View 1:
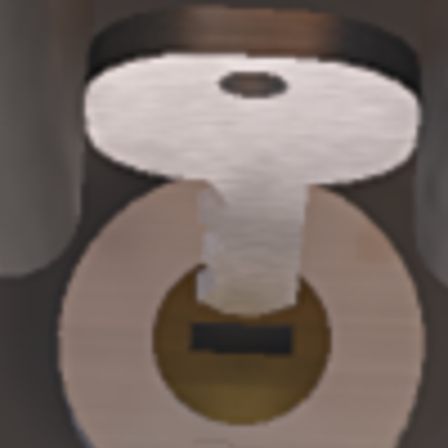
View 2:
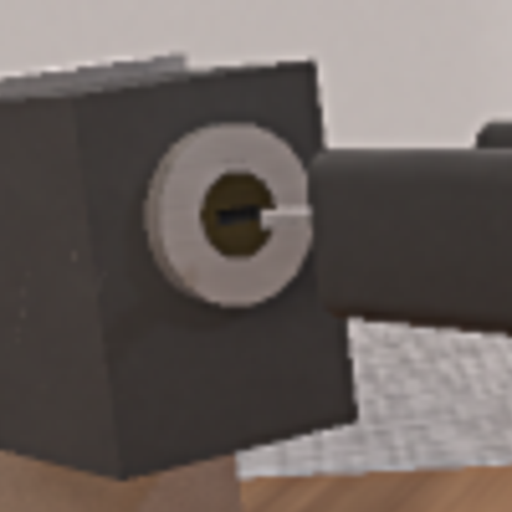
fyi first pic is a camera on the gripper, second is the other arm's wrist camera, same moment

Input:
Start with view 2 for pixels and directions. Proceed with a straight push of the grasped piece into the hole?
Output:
Yes. It's lined up and straight, so guide it straight in.
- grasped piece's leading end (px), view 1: (243, 302)
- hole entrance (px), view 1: (241, 338)
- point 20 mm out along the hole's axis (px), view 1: (246, 248)
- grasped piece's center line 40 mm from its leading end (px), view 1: (253, 80)
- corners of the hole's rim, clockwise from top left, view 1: (190, 321), (294, 326), (293, 356), (188, 351)
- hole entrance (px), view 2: (238, 215)
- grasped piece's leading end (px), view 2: (269, 216)
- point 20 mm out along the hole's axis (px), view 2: (315, 217)
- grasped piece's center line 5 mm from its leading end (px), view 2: (289, 216)
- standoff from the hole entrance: 8.4 mm
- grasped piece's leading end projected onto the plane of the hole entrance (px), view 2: (238, 215)
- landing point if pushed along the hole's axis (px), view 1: (241, 338)
